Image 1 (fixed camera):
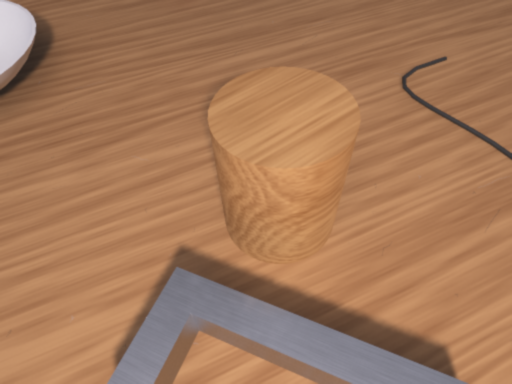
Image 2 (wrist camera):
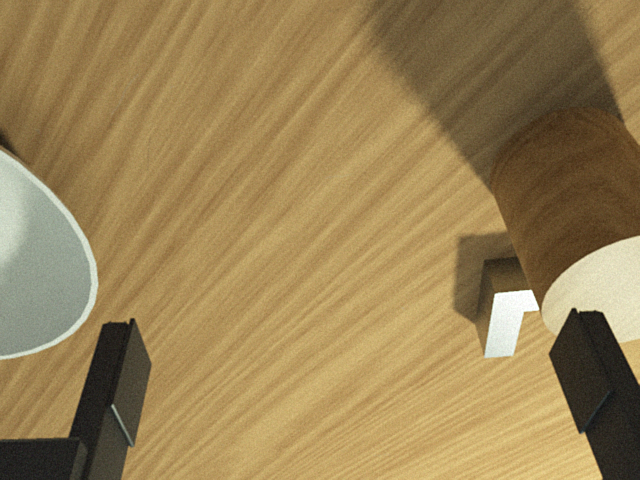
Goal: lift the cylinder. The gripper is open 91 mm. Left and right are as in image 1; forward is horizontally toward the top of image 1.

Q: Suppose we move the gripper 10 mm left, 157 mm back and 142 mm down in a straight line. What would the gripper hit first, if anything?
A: The cylinder
